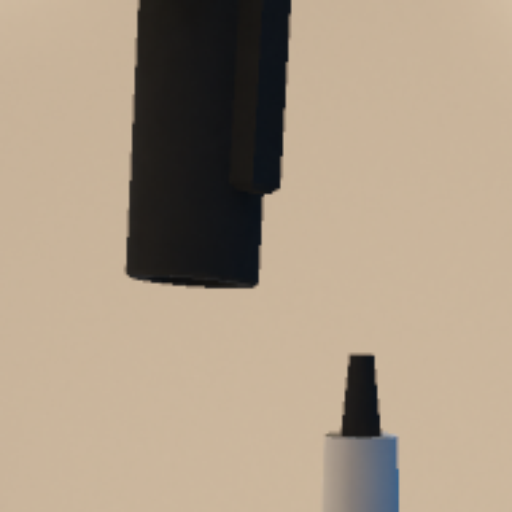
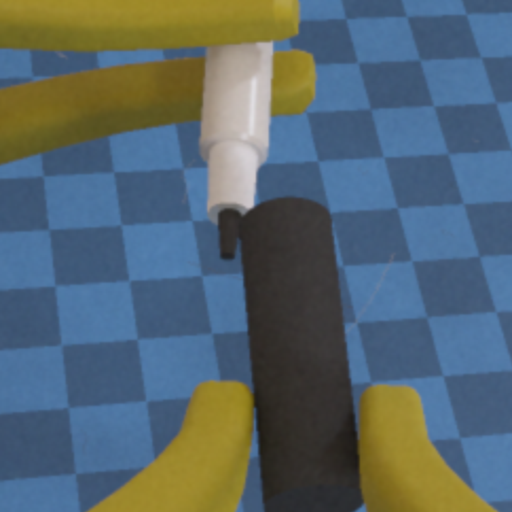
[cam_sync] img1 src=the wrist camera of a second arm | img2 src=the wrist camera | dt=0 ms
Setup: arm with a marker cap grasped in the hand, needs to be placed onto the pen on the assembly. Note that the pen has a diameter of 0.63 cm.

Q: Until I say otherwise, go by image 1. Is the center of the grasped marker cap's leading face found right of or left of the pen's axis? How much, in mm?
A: left, 13.4 mm
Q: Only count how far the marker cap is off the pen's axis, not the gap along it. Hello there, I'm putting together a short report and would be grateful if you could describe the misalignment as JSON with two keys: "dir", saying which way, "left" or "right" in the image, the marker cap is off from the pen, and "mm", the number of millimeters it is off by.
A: {"dir": "left", "mm": 13.4}
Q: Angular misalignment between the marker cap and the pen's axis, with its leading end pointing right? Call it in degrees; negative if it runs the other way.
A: -3
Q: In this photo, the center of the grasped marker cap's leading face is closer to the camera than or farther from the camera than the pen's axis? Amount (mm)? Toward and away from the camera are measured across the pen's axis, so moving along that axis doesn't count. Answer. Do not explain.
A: farther, 10.8 mm
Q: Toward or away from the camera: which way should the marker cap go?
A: Toward the camera
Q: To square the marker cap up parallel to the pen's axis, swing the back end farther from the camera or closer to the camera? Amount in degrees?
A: closer, 6°
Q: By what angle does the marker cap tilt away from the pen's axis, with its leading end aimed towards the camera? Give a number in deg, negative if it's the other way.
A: 6
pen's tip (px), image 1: (361, 355)
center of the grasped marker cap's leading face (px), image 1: (192, 281)
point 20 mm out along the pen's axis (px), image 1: (364, 83)
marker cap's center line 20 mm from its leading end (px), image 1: (205, 27)
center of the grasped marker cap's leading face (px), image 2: (285, 221)
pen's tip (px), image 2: (227, 256)
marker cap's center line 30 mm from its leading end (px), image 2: (309, 461)
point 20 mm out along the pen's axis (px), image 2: (219, 398)
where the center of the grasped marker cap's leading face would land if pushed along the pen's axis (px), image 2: (286, 185)
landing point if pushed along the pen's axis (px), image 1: (192, 344)
